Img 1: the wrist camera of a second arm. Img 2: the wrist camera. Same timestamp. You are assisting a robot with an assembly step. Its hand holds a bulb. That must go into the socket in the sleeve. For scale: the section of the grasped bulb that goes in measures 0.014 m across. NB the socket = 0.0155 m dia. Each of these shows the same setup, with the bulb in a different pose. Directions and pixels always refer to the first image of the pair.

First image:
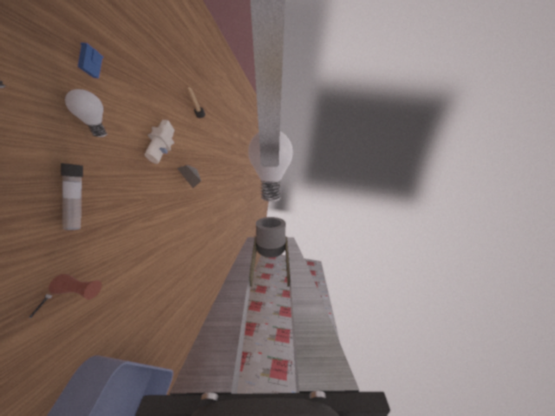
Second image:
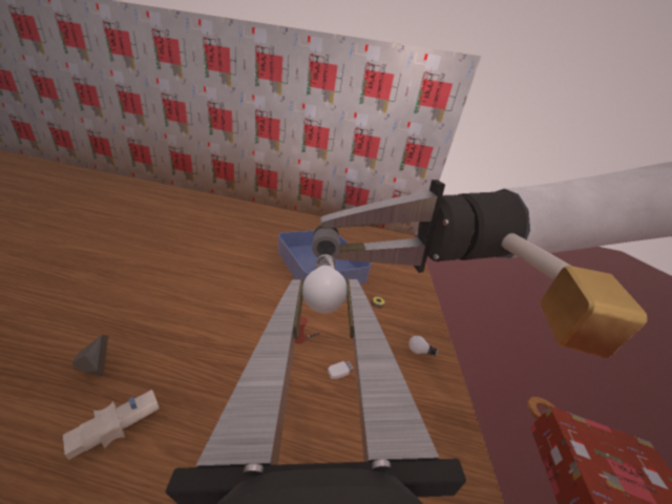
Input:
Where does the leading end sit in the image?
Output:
[270, 198]
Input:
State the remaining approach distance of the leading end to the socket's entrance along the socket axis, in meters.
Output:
0.0189 m

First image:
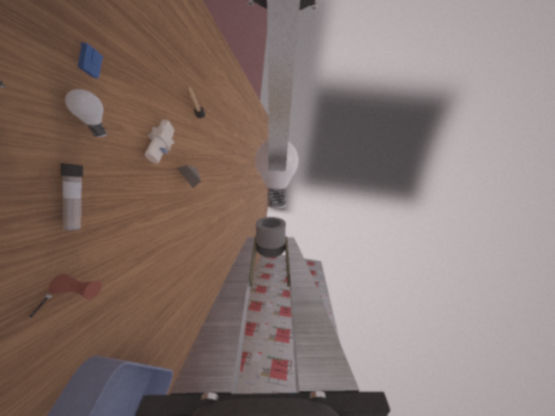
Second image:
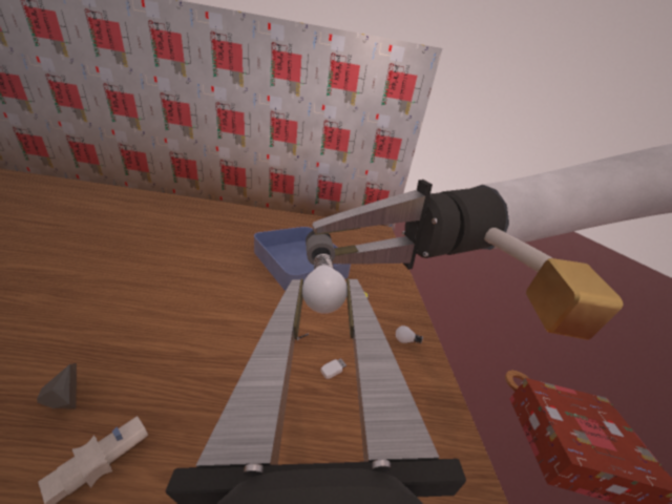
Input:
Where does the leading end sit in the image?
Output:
[276, 205]
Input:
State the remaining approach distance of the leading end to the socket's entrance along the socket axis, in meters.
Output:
0.0136 m
